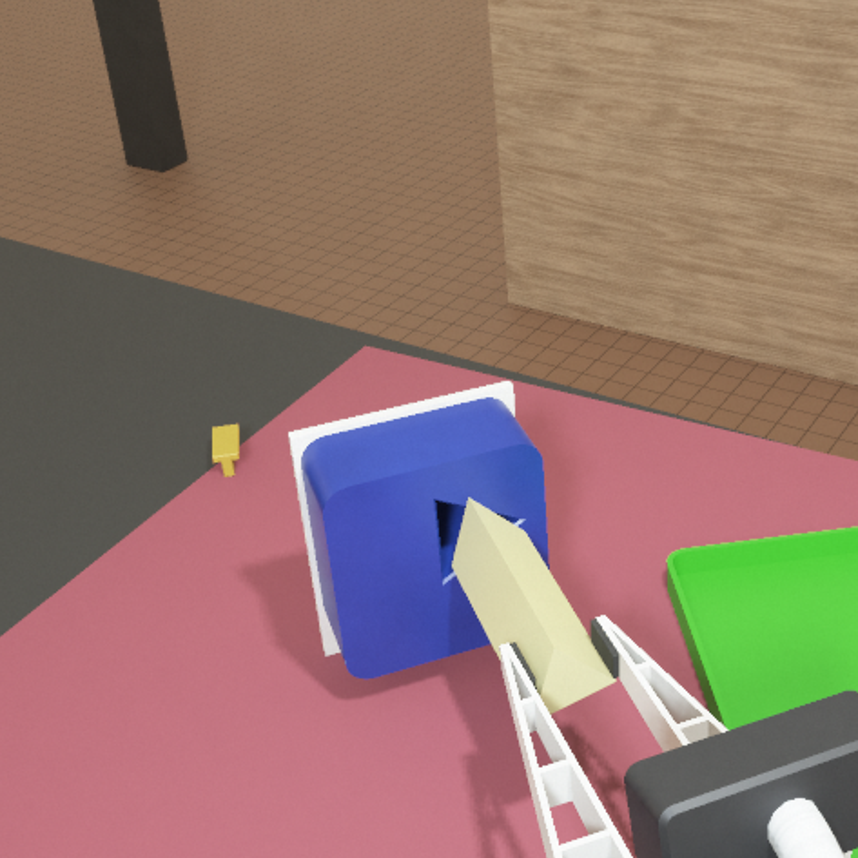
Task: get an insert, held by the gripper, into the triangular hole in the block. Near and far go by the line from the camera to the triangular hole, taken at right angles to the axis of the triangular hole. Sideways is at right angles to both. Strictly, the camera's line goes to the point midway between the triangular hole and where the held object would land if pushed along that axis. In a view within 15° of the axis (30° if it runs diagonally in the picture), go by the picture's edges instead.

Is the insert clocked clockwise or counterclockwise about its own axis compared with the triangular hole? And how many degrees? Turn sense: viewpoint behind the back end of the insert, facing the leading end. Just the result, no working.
Clockwise, 17 degrees
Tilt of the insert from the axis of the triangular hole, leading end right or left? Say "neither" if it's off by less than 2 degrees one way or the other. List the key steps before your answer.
Leading end at (481, 531)
50 mm back along its center line: (526, 611)
If it were straight, that would be at (527, 609)
The difference has a component of 1.3 px left
At about 2.82 px/mm, that's 1.3 / 2.82 = 0.5 mm
Its back end leans asin(0.5 / 50) = 1° that way, so its leading end points right
Answer: neither
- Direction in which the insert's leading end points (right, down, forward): [-0.34, -0.46, 0.82]
